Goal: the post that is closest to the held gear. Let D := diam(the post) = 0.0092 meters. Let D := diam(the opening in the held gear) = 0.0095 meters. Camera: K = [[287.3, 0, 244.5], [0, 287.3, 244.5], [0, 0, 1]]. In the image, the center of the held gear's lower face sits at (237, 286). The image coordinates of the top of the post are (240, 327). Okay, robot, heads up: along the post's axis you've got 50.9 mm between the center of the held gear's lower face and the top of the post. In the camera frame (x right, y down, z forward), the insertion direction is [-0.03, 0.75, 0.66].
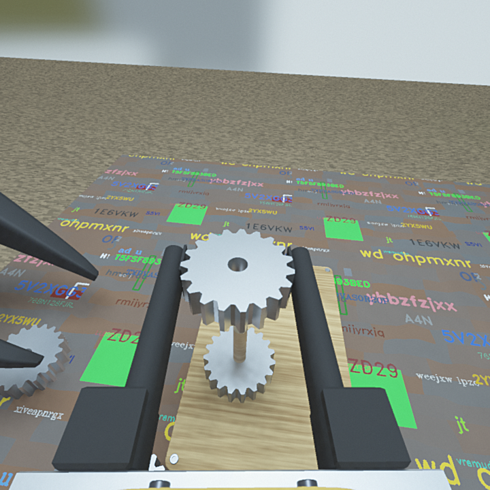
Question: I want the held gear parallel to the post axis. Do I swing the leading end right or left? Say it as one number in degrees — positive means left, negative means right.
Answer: 0.0
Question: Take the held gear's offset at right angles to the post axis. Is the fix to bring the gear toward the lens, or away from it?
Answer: Away from the lens, 9 mm.
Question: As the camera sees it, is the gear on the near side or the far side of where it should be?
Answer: the near side
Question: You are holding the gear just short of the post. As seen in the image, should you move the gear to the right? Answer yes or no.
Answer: Yes
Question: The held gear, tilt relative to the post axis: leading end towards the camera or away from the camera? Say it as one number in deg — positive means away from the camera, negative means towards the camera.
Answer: 0.0
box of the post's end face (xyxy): [233, 320, 247, 333]
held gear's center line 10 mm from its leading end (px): (237, 272)
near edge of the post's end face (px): (240, 333)
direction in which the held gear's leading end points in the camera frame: [-0.03, 0.75, 0.66]
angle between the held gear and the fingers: 90.0 degrees
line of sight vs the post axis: 32.5 degrees
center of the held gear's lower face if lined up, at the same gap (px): (242, 272)
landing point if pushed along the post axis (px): (236, 340)
